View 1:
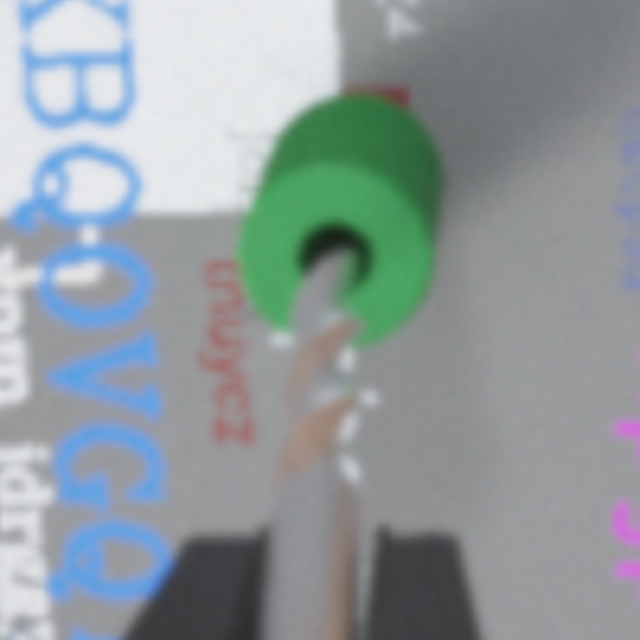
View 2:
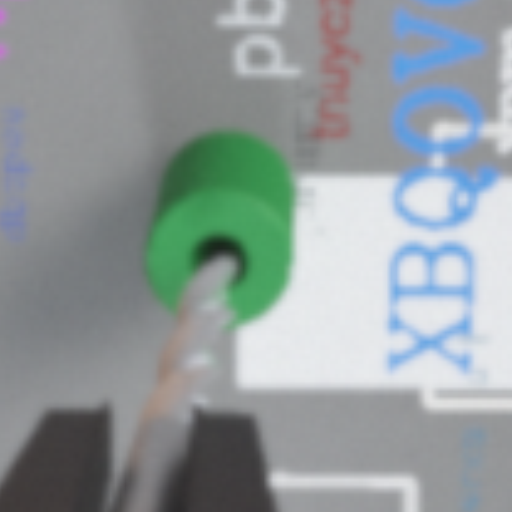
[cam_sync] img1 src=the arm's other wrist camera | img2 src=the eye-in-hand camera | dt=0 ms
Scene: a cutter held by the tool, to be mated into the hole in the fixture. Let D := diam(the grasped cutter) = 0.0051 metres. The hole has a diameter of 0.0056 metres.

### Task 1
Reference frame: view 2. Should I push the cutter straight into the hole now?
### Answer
No. Tilt the cutter's back end 3° right, pivoting on its leading end. Then slide it straight in.
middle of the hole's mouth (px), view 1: [335, 258]
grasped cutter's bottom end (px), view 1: [331, 279]
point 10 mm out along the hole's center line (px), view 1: [324, 306]
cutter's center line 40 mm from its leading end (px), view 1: [314, 533]
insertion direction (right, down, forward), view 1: [-0.01, -0.36, 0.93]
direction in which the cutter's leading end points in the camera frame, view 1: [-0.06, -0.39, 0.92]
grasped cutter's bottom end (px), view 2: [216, 279]
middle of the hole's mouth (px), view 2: [219, 262]
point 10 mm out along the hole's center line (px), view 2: [213, 301]
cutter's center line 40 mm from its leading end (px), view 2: [161, 464]
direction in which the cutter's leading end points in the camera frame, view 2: [0.04, -0.34, 0.94]
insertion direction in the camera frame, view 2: [-0.01, -0.36, 0.93]
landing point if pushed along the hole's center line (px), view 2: [218, 262]
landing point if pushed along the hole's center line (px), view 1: [336, 258]
